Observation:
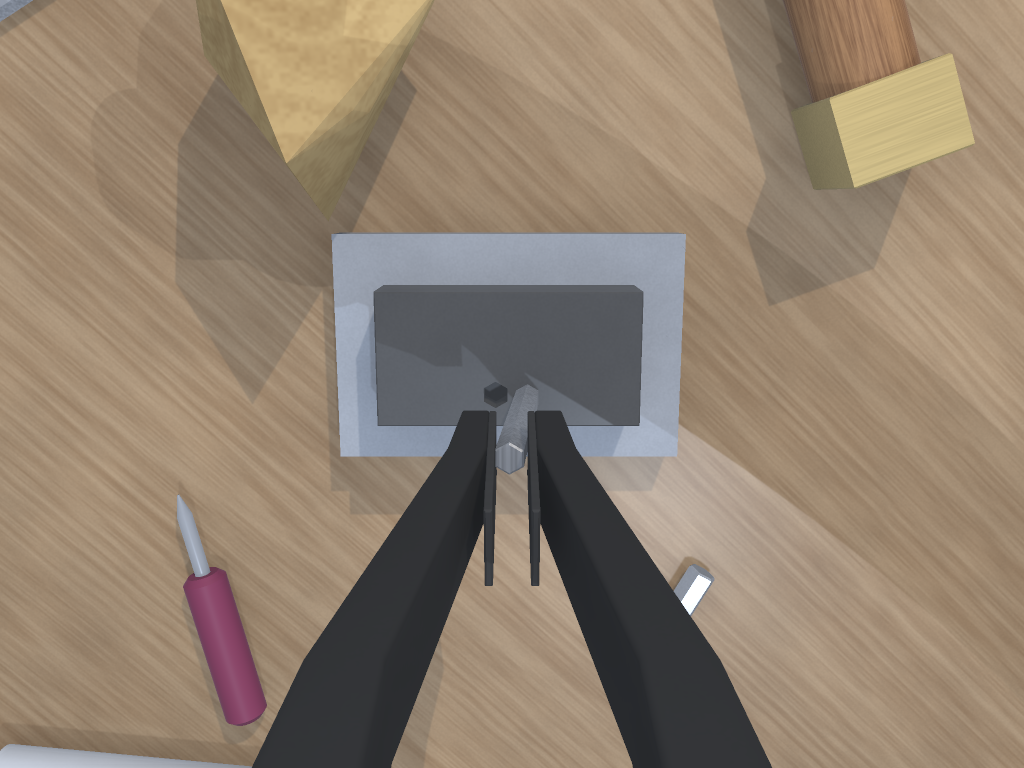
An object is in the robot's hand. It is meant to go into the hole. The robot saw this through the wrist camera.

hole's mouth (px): (495, 394)
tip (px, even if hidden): (527, 396)
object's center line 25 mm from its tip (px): (520, 418)
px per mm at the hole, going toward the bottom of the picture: 3.5
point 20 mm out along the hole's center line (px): (494, 412)
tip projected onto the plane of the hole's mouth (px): (527, 396)

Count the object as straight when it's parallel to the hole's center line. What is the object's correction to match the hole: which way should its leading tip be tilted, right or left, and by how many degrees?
Left, 5 degrees

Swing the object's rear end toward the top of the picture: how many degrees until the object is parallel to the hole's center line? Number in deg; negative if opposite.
0

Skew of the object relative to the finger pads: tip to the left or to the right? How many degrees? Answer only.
5 degrees right

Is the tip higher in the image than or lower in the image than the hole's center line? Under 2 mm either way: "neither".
neither
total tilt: 5 degrees
